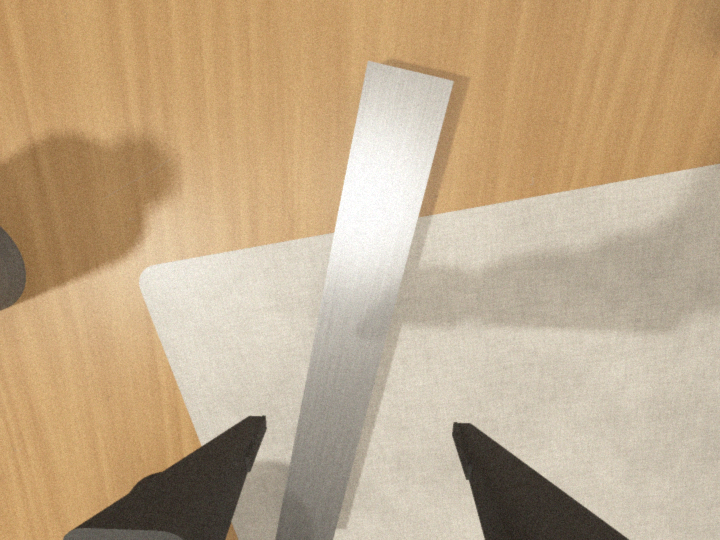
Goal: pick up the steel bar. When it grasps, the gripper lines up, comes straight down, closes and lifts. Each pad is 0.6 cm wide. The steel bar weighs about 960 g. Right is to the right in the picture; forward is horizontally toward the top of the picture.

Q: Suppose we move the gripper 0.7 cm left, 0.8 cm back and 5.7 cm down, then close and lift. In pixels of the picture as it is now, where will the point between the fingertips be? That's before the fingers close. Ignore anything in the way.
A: [347, 360]

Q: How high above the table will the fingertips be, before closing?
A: 0.6 cm

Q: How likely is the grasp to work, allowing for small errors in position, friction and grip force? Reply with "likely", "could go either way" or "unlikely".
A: likely

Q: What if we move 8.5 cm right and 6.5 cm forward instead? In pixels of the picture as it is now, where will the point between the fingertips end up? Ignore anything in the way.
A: [631, 257]

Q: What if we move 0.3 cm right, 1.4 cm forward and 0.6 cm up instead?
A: [367, 403]
